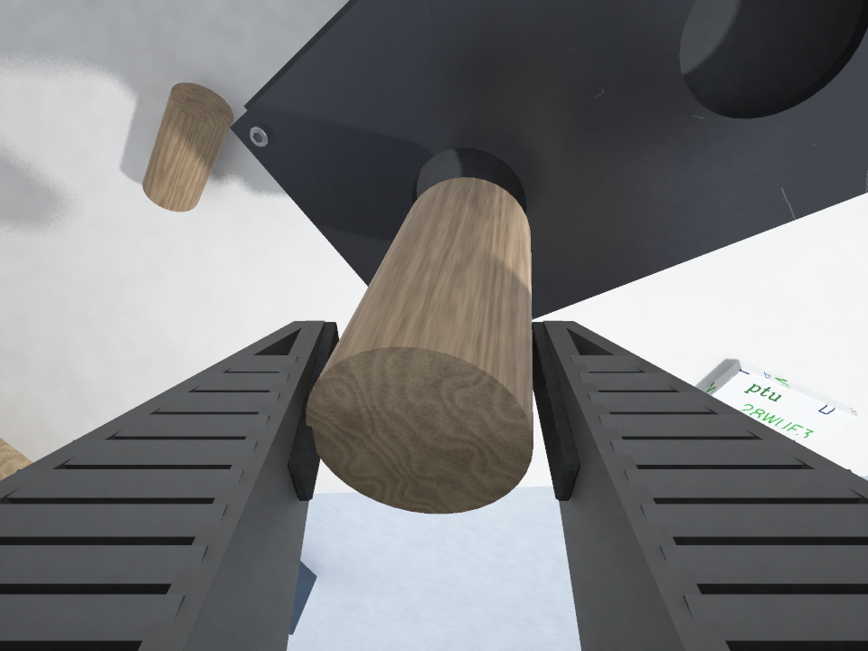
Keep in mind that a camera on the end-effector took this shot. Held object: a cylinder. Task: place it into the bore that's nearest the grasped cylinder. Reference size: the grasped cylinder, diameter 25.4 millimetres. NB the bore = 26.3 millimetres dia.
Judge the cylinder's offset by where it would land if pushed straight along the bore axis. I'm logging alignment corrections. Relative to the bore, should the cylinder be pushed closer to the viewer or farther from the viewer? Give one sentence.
It should be pushed farther from the viewer.
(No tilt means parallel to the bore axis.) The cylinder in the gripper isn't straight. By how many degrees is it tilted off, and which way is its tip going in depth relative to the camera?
9°, tip away from the camera
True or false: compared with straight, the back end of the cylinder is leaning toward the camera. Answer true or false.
true
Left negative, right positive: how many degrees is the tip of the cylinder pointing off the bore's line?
-3°
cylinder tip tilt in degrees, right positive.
-3
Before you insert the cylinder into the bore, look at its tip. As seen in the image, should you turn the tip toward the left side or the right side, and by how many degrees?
The right side, 3 degrees
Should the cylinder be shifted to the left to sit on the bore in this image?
Yes
